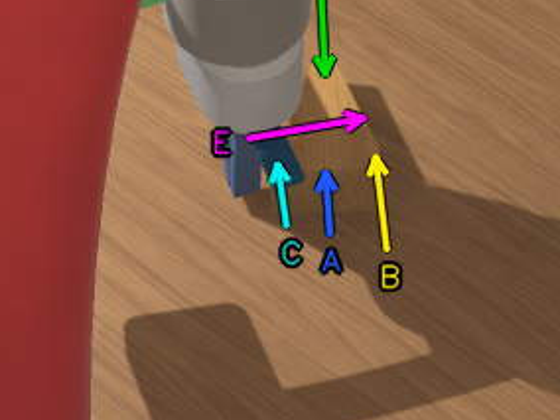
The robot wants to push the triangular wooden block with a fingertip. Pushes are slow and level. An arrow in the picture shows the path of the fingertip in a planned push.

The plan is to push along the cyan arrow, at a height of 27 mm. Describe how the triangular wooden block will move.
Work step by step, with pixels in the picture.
The push goes from (286, 225) to (277, 164).
In the picture, it goes mostly up.
The center of mass is at (325, 145). Projected to the push's height, it's at (326, 138).
The push's line passes left of the center of mass.
Pushing up, left of the center of mass, turns it clockwise.
Answer: It slides, and turns clockwise by about 25° (seen from above).
